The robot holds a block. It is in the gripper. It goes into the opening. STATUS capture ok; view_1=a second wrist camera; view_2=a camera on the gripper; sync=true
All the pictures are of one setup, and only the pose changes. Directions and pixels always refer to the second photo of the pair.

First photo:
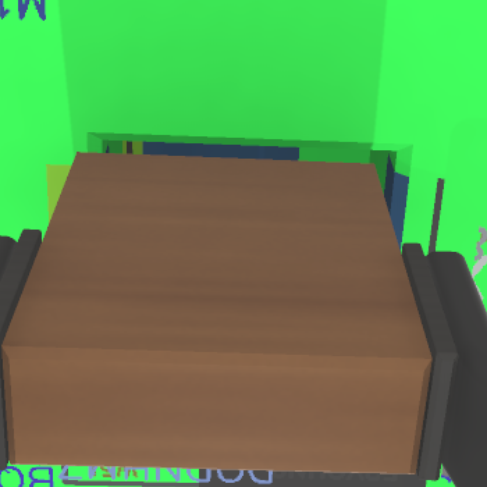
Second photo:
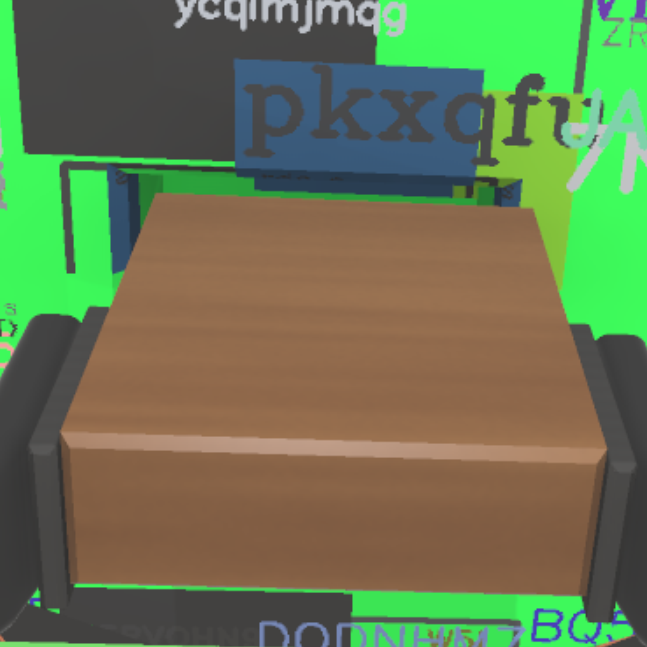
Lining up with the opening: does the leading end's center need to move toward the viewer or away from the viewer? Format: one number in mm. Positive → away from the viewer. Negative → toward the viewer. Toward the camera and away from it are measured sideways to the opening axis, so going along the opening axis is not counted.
0.0

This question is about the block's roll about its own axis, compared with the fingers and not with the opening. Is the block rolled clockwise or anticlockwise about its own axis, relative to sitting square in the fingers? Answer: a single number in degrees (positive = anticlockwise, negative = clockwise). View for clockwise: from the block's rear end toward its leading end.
0.0

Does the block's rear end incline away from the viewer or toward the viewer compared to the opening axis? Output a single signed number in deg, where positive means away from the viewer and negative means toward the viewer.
0.0

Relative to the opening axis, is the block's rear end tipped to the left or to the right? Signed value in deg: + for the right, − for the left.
0.0

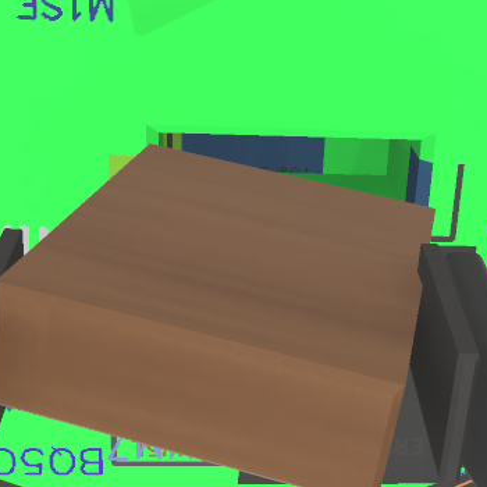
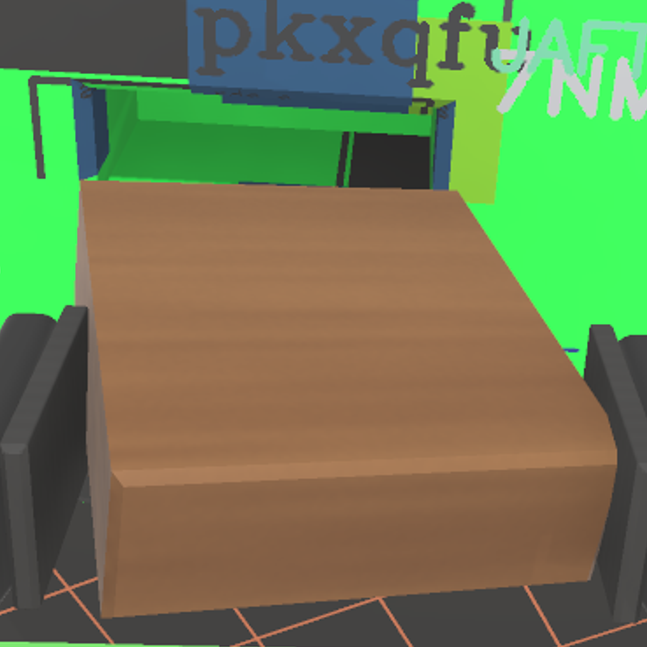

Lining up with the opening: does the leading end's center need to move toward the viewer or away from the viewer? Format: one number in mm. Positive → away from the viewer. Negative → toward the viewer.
-0.5

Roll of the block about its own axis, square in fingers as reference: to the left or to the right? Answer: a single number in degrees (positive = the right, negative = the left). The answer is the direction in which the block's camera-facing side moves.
6.2

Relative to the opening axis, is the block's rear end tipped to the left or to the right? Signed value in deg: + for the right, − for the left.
15.8

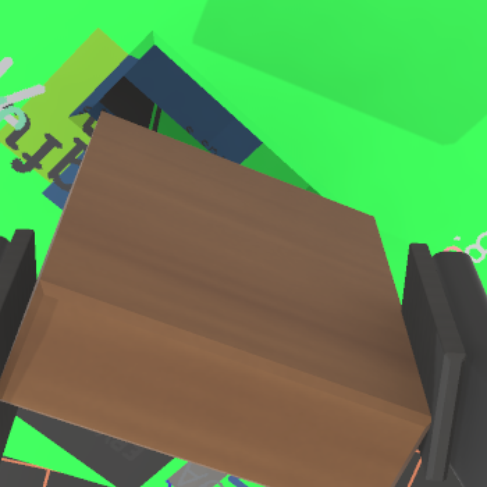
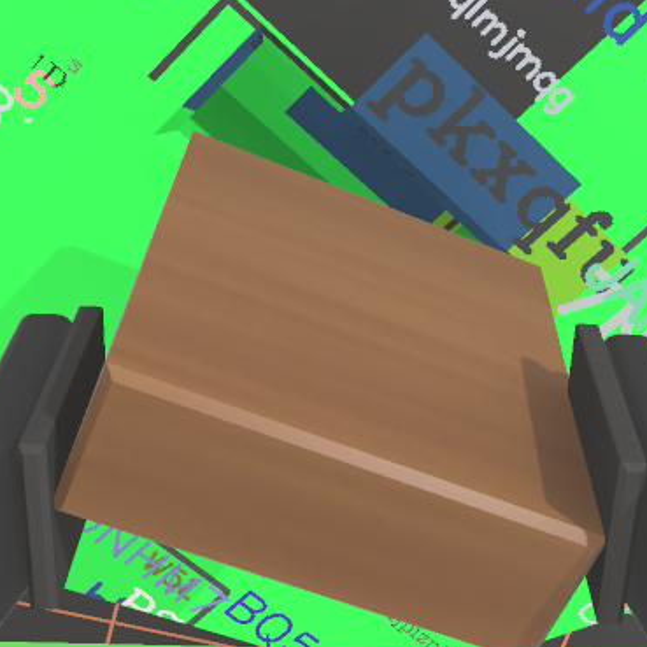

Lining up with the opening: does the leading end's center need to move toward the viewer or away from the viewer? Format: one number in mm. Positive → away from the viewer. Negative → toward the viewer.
-0.2

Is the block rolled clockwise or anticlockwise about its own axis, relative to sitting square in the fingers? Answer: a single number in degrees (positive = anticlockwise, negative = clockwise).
-20.6

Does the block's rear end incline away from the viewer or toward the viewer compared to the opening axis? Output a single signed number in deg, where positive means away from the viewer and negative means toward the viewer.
1.4

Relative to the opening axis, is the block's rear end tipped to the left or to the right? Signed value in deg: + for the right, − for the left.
-0.5

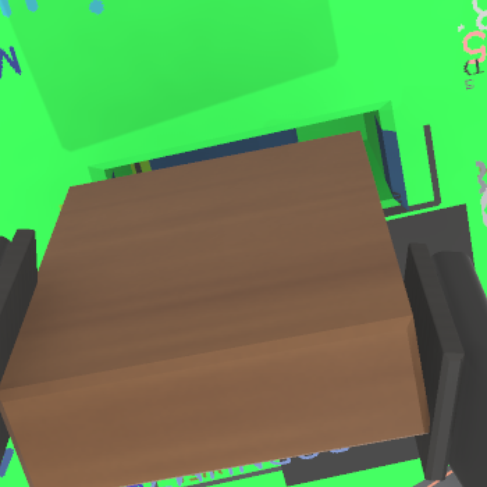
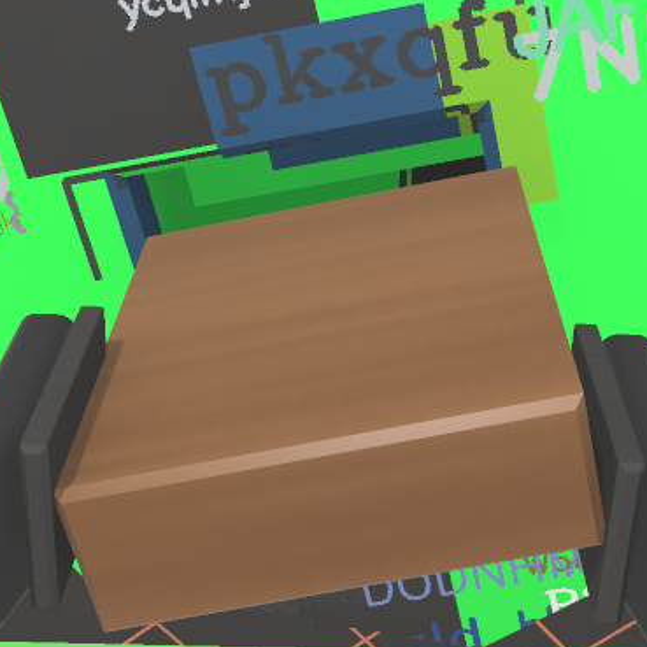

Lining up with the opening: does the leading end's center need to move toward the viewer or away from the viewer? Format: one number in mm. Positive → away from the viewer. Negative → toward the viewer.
-1.1

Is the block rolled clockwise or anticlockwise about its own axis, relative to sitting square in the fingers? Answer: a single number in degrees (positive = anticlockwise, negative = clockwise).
14.4

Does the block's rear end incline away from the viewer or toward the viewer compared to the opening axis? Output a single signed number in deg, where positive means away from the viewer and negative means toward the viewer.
-1.2

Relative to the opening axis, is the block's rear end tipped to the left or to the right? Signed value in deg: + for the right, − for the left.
2.6

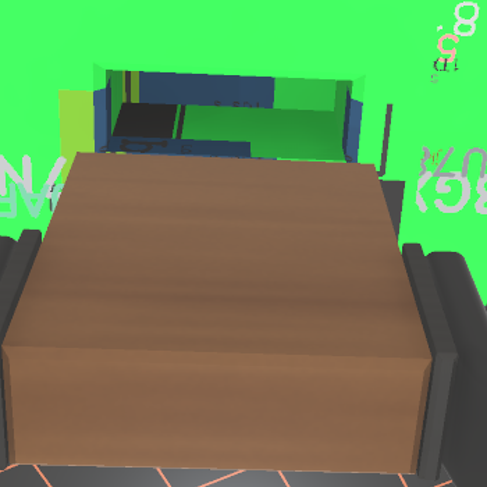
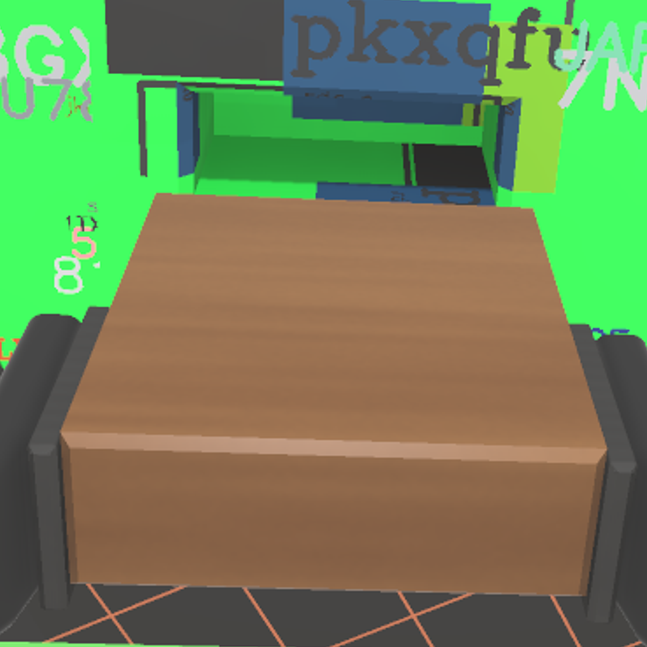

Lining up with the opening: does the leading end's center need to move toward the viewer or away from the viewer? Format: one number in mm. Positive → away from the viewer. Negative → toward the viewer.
0.0

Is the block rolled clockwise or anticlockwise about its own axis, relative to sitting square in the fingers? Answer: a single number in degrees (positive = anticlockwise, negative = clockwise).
0.0

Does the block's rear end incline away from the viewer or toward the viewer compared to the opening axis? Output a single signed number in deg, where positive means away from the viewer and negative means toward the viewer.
0.0

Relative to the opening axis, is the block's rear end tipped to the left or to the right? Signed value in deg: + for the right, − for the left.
0.0

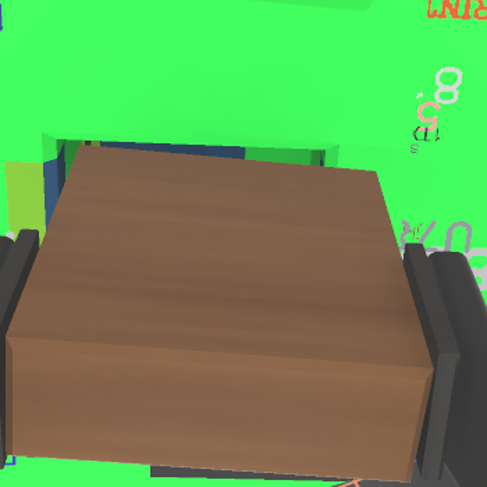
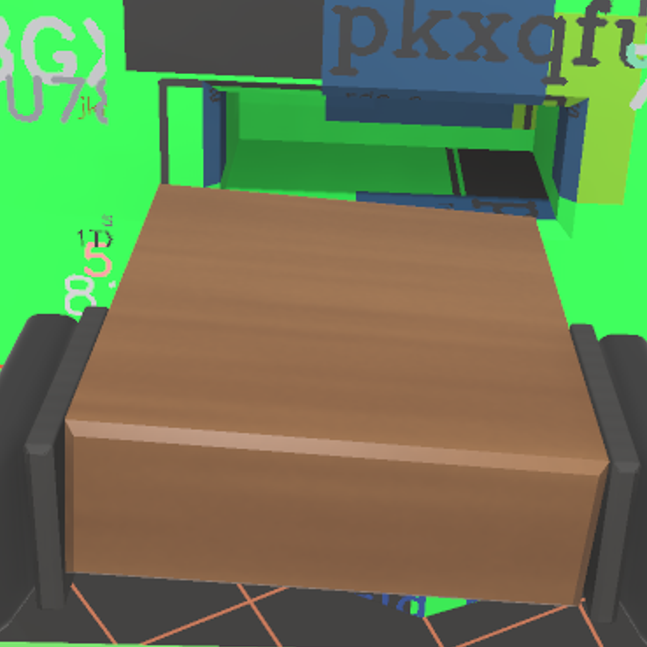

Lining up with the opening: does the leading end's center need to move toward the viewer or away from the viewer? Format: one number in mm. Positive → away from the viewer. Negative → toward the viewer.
-5.0

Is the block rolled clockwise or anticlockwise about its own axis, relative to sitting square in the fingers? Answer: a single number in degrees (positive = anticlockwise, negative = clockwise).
-3.1

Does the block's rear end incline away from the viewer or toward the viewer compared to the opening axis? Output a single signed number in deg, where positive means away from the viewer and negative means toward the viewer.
0.0

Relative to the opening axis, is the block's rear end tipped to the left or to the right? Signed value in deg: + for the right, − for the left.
0.0
